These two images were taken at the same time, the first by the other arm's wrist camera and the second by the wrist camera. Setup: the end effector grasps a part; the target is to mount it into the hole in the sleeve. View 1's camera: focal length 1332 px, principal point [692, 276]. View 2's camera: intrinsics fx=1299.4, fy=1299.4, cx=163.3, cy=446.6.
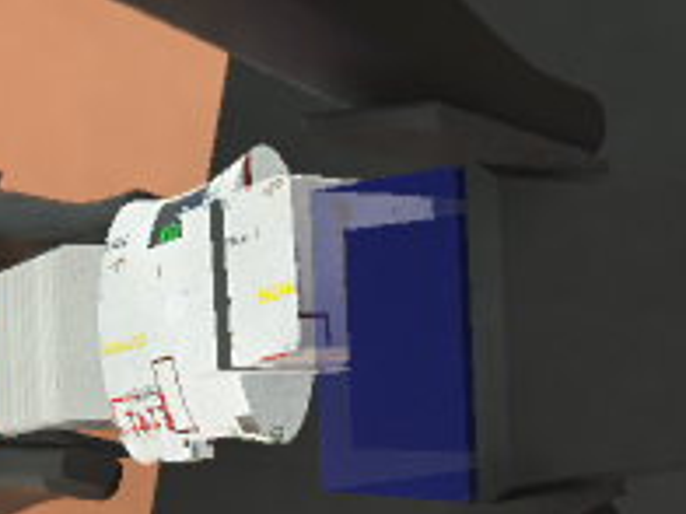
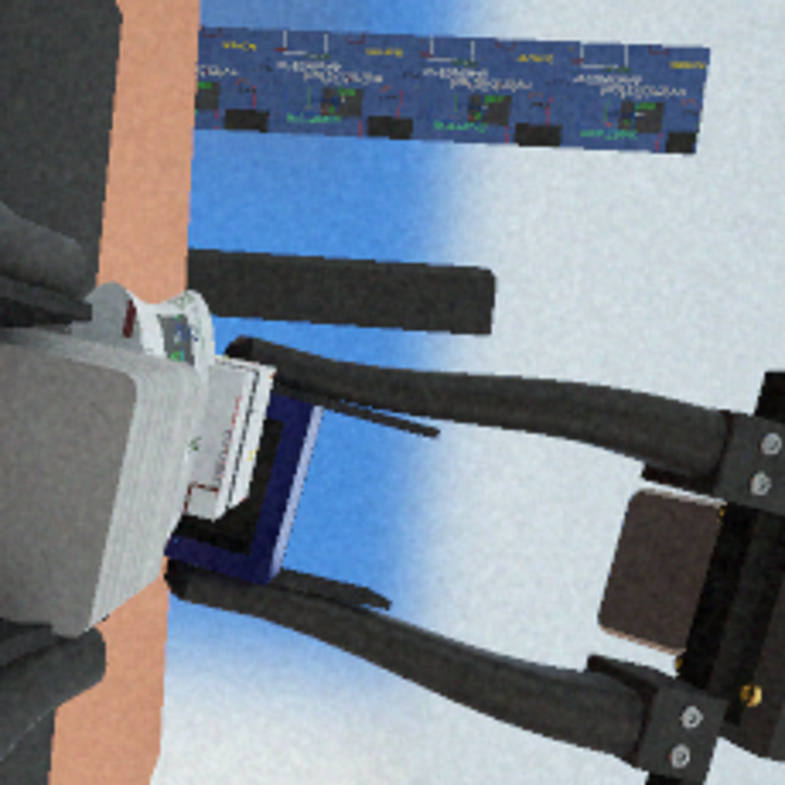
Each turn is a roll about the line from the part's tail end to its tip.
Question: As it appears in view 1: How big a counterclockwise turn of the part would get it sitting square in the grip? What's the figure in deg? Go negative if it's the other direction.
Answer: -17
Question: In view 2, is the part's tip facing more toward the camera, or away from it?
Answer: Away
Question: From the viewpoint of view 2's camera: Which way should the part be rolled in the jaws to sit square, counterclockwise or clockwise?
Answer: Counterclockwise
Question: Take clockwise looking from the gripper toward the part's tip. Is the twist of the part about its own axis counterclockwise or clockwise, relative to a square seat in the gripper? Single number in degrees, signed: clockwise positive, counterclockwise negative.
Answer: 17
